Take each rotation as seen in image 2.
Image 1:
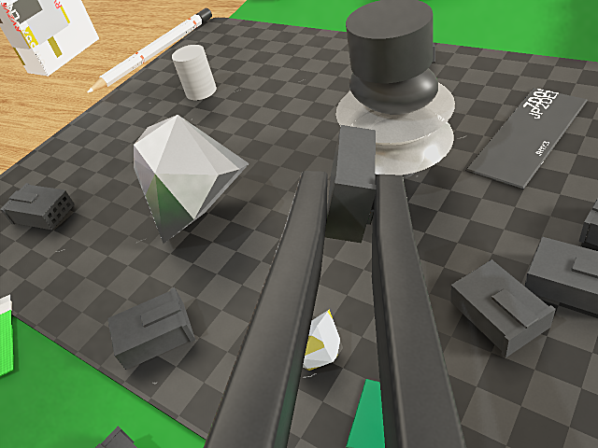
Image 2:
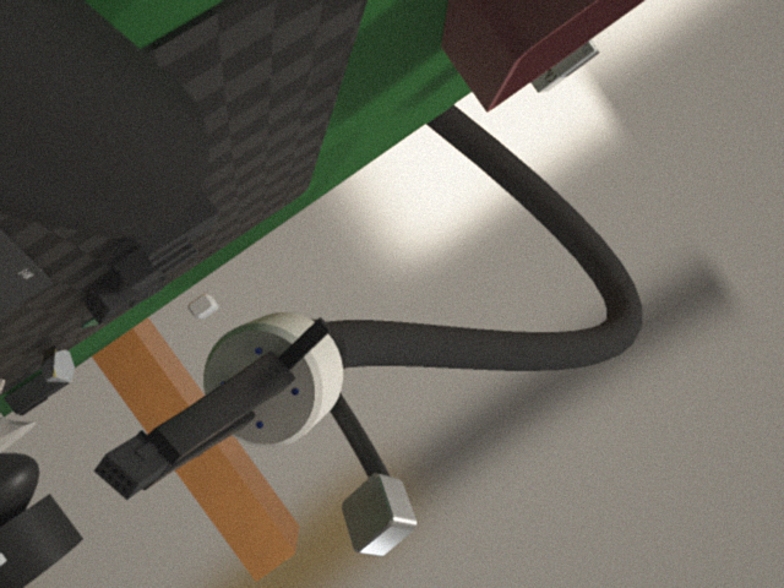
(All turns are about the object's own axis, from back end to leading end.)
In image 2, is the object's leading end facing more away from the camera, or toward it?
Toward
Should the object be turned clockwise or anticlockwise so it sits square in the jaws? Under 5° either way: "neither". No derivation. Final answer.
Clockwise
